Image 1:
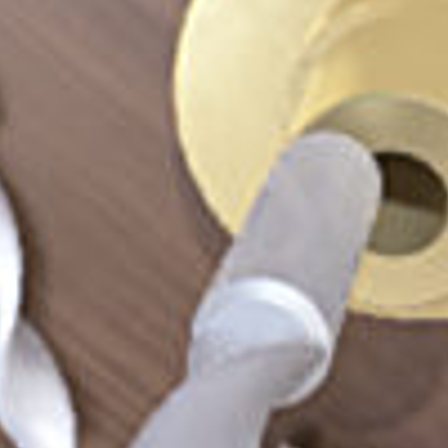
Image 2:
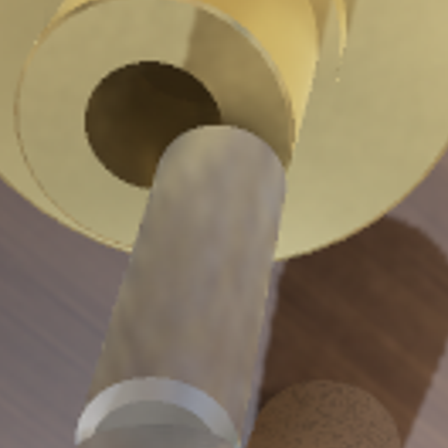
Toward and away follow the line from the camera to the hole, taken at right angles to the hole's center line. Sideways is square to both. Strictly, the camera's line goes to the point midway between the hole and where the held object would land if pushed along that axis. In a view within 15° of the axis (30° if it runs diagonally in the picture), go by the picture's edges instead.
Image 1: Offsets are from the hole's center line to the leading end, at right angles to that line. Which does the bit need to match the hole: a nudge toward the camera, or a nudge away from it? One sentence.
It needs a nudge away from the camera.
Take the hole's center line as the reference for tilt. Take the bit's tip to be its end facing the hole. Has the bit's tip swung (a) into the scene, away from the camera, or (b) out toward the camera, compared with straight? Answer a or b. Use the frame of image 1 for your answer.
a
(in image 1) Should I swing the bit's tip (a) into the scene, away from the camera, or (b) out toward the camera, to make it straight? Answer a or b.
b
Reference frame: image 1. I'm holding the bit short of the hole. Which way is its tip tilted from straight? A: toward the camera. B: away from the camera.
B
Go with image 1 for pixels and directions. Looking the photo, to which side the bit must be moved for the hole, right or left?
Right
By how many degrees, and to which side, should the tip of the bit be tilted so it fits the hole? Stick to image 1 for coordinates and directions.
2° to the left
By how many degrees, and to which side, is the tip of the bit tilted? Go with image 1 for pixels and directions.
2° to the right
